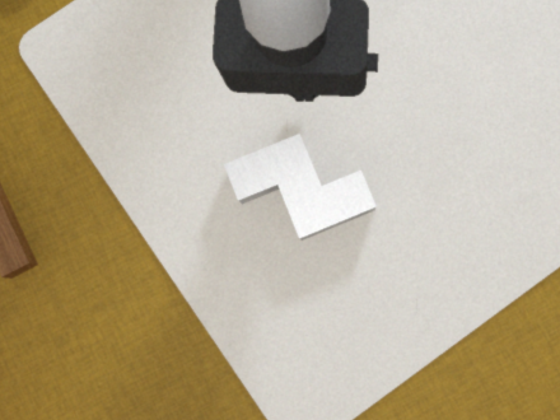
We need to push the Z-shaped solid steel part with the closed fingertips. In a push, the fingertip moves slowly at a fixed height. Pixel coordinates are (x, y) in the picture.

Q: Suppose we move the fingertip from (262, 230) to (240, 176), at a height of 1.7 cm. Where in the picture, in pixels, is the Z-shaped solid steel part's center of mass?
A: (300, 187)

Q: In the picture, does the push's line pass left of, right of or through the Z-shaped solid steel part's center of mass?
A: Left of it

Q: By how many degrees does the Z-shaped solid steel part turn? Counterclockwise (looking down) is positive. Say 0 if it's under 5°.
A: -21
